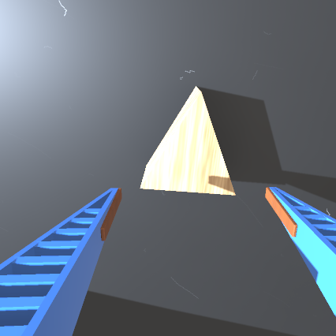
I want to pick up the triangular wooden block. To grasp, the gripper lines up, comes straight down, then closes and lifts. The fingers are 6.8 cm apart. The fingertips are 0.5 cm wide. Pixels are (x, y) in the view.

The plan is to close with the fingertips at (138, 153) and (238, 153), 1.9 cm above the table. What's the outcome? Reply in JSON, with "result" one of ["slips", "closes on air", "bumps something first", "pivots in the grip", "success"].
{"result": "success"}
